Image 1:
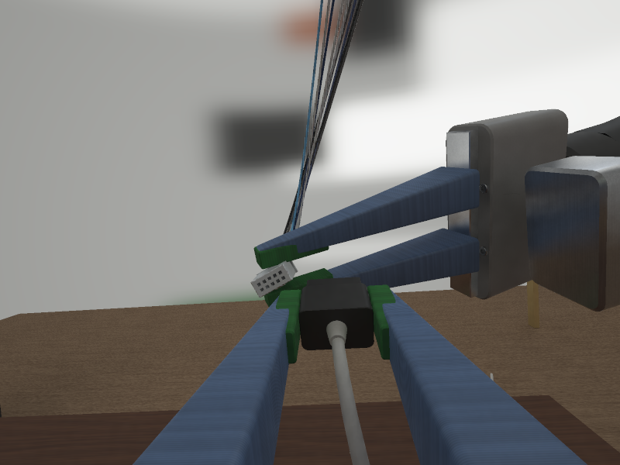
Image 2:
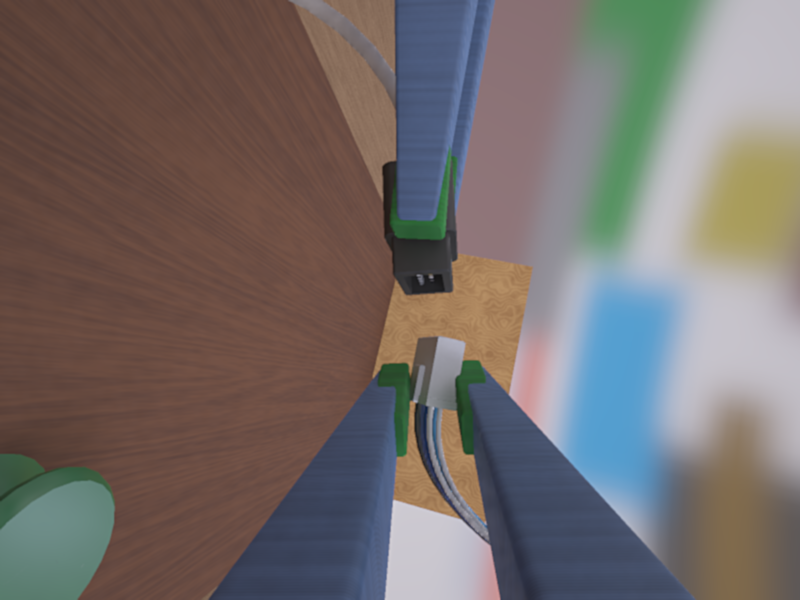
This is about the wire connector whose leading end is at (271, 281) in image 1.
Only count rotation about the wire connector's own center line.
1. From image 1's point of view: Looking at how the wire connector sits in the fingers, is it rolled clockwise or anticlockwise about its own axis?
Anticlockwise
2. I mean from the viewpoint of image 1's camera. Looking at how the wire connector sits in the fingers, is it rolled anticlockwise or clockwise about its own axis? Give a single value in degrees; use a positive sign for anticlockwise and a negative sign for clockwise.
22
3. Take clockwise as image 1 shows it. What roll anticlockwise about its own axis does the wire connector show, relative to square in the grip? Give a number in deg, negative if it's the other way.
22
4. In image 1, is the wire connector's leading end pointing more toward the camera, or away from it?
Toward
